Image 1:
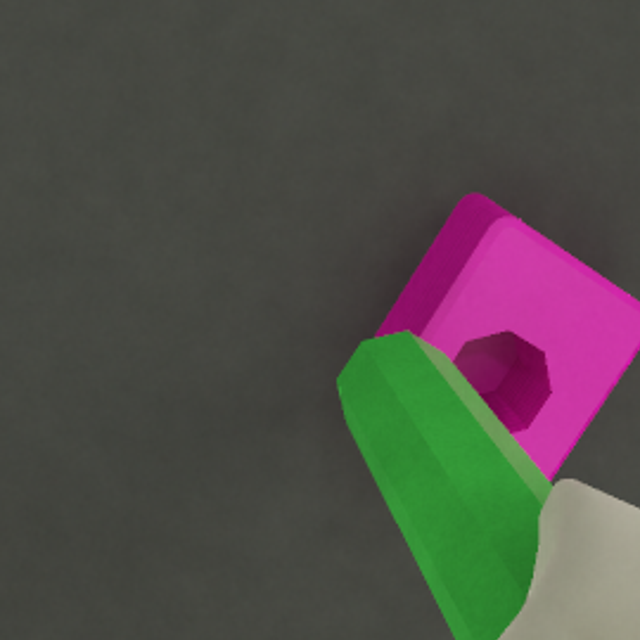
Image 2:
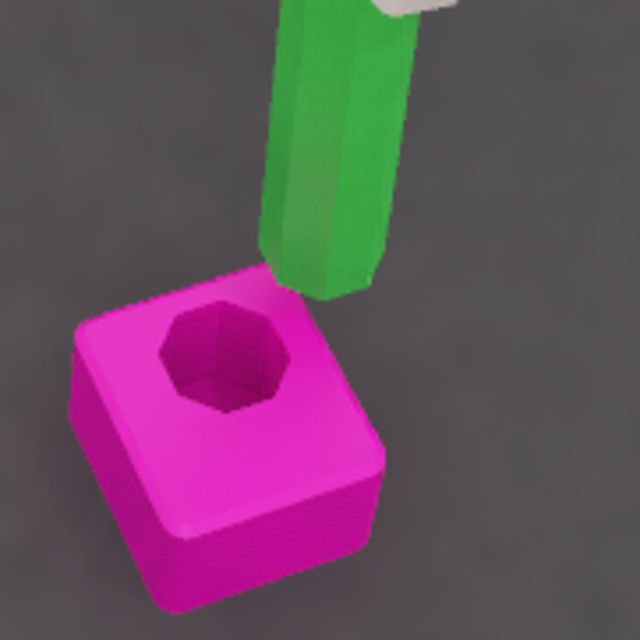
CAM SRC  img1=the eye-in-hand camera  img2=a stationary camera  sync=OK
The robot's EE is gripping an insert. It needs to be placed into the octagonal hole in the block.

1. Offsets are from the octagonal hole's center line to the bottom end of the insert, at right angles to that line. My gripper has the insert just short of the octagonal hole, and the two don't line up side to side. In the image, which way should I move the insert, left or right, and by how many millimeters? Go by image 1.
Right, 23.5 mm
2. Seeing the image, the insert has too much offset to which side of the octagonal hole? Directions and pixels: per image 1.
The left
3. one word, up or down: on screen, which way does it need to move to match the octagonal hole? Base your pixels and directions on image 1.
down
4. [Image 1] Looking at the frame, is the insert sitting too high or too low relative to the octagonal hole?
Too high
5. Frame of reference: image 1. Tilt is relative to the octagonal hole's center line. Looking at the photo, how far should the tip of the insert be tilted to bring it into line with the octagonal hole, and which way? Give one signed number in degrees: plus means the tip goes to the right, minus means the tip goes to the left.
2°
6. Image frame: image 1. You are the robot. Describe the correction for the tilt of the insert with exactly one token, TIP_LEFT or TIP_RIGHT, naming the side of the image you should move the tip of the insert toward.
TIP_RIGHT
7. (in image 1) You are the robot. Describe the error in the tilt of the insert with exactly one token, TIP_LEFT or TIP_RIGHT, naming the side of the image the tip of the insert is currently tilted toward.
TIP_LEFT
